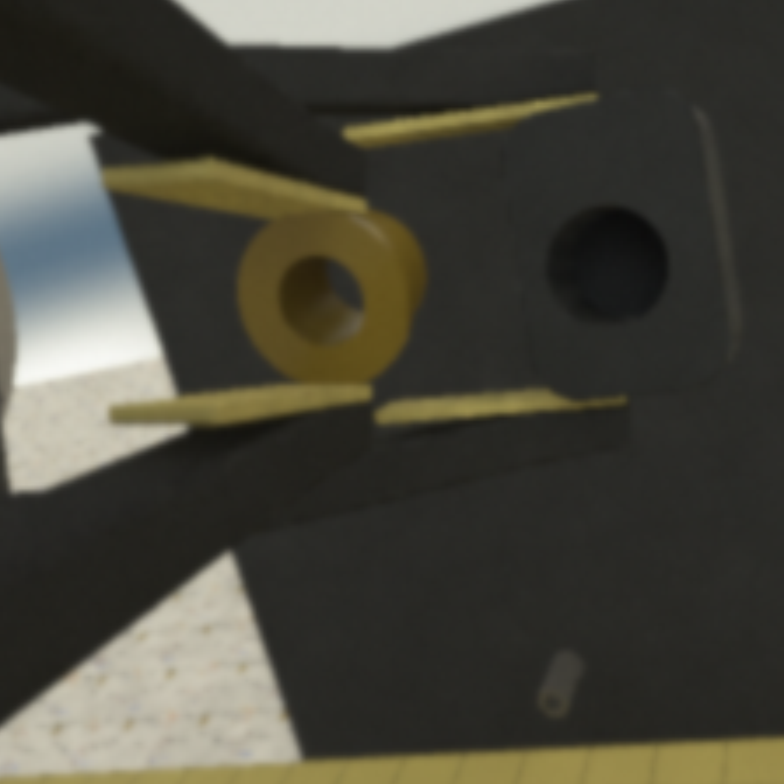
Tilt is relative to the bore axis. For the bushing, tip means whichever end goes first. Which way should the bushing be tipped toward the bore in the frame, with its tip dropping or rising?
dropping
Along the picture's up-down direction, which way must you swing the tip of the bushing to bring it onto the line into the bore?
Downward
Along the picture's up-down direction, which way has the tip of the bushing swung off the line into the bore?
Upward
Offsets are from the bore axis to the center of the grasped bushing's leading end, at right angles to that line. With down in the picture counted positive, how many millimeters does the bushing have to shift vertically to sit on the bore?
4 mm
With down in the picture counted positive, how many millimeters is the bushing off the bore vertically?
-4 mm
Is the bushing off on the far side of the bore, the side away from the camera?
Yes
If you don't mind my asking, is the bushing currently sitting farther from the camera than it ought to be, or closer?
farther
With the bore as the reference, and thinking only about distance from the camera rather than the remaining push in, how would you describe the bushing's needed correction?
Closer to the camera
